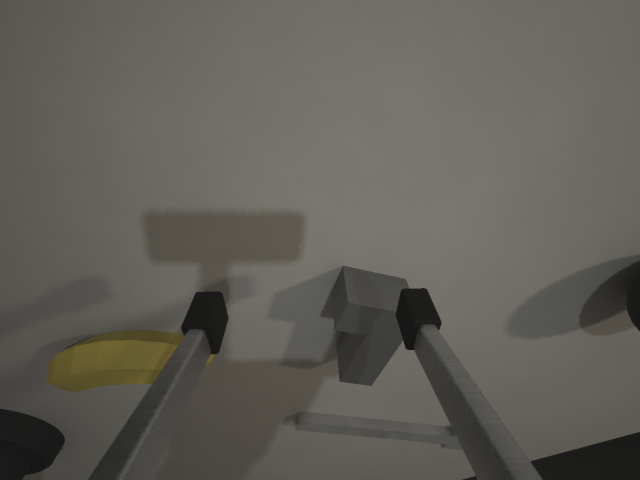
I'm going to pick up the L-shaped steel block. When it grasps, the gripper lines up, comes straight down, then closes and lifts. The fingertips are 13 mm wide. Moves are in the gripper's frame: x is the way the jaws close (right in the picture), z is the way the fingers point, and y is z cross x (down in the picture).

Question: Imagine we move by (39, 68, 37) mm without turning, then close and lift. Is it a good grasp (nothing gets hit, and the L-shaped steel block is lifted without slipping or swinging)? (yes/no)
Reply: yes

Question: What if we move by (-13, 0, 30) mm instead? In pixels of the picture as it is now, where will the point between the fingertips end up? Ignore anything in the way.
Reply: (283, 257)

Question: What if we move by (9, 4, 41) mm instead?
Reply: (328, 249)
